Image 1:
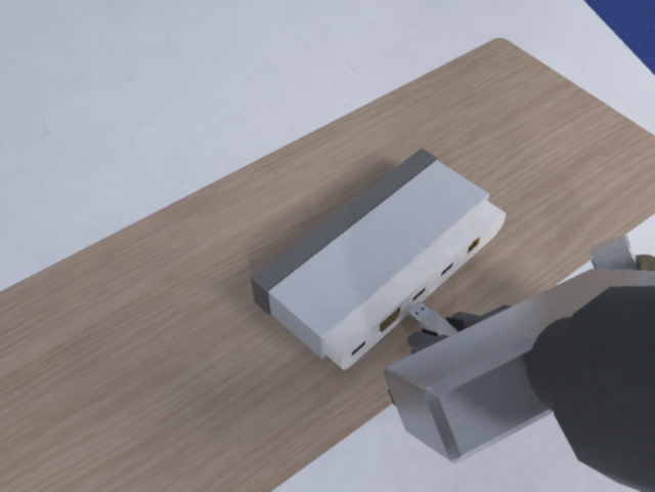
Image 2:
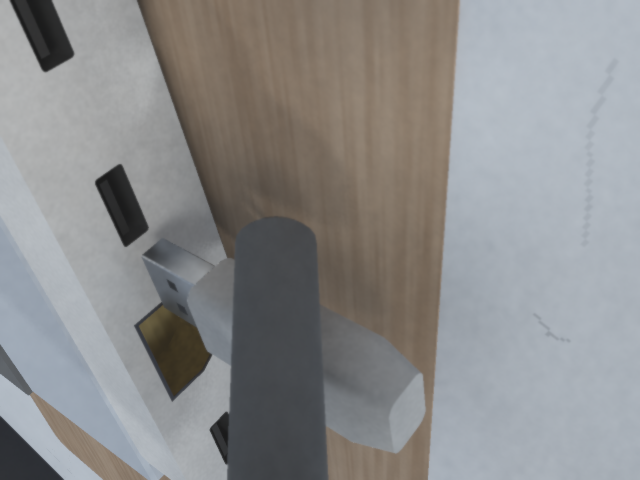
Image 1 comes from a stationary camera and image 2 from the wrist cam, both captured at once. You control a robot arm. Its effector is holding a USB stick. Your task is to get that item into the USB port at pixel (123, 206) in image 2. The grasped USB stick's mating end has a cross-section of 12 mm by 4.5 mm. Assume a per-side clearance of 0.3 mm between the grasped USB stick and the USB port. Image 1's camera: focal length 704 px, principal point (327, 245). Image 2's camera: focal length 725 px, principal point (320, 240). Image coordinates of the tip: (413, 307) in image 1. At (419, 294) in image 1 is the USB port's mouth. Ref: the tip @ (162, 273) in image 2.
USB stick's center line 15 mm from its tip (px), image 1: (429, 322)
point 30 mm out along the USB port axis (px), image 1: (454, 321)
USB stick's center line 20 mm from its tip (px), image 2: (258, 327)
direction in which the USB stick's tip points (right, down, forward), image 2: [-0.77, -0.35, 0.52]
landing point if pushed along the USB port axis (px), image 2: (144, 264)
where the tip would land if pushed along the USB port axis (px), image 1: (408, 303)
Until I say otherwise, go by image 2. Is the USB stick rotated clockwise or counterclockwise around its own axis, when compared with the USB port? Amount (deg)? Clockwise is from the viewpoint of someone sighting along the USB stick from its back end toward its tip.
2 degrees counterclockwise
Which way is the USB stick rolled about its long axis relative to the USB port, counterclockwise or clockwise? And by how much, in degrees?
2 degrees counterclockwise
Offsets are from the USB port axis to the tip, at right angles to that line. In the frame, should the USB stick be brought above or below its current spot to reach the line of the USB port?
Above
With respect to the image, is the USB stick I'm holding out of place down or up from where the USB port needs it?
down
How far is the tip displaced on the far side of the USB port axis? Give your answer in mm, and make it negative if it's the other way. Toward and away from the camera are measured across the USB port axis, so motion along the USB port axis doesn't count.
9.0
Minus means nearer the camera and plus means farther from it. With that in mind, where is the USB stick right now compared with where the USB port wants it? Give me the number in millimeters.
+9.0 mm
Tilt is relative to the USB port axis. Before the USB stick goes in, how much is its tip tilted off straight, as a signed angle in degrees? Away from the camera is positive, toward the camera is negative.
-4°
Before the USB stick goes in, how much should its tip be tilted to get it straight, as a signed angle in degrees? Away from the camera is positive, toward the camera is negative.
+4°
